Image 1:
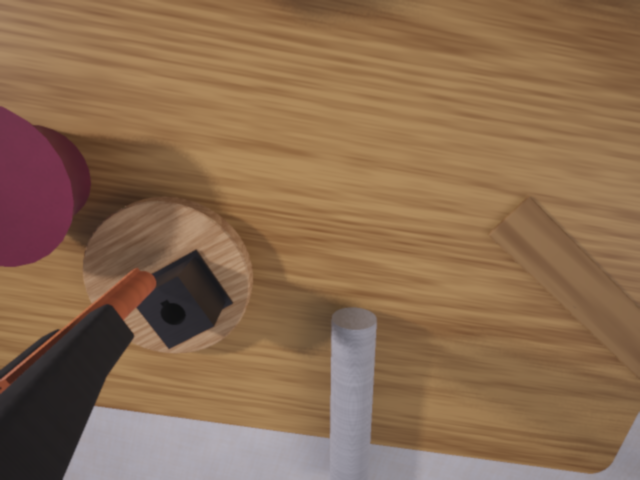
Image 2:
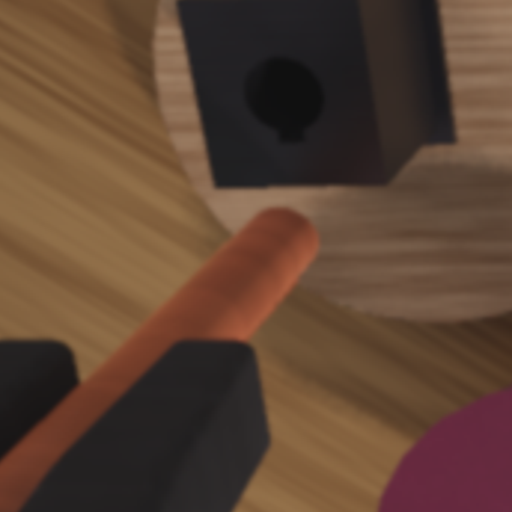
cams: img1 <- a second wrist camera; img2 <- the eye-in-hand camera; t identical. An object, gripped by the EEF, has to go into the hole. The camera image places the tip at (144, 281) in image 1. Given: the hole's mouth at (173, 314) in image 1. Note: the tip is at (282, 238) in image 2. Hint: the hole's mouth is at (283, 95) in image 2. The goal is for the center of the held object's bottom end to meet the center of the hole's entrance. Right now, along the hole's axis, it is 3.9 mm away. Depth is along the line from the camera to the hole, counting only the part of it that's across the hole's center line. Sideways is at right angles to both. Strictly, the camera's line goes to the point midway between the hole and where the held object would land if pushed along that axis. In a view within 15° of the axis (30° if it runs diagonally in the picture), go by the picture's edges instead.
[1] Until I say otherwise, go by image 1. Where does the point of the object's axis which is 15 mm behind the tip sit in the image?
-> (121, 303)
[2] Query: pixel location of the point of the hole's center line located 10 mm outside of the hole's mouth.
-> (162, 329)
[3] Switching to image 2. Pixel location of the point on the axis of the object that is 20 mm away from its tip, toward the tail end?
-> (198, 328)
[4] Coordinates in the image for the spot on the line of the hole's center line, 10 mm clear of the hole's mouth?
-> (241, 125)
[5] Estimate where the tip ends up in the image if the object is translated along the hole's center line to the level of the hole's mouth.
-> (297, 224)
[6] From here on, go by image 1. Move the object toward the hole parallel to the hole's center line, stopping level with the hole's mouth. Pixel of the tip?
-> (148, 276)
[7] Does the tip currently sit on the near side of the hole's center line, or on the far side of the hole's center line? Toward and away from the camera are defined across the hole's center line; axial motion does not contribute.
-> near side
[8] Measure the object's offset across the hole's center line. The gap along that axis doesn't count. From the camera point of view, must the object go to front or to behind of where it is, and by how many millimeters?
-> To behind, 6 mm
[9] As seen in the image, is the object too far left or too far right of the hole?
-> Too far left
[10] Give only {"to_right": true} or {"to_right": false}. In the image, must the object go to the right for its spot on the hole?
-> {"to_right": true}
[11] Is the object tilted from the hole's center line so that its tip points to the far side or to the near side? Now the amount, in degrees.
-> near side, 1°
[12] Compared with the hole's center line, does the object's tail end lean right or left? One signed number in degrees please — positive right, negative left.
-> -1
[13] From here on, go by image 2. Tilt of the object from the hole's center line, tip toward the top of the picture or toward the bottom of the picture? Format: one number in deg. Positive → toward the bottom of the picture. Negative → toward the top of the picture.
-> -1
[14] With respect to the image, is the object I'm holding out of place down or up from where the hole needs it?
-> down
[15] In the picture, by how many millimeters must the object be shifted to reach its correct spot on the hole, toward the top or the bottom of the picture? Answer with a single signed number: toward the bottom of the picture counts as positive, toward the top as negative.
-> -12 mm
